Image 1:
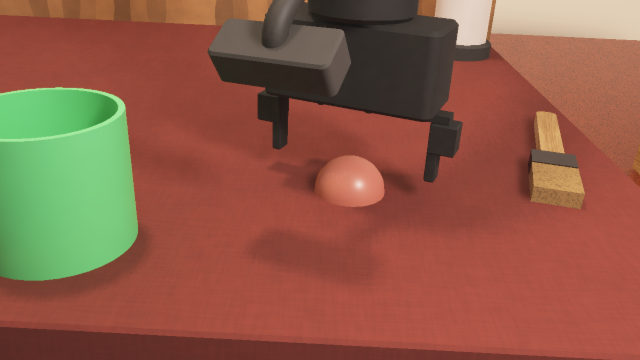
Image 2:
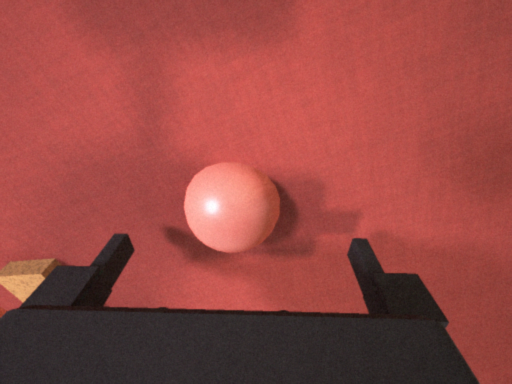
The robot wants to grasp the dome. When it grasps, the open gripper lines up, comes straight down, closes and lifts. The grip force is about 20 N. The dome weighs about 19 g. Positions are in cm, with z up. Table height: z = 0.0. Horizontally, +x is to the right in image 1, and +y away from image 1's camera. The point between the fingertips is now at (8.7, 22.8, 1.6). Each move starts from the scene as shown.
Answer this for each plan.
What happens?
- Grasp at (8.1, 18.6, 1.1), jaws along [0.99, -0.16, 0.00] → The fingers miss it, and close on air.
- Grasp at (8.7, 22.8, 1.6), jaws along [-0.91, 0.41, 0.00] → It slips out of the fingers as they lift.
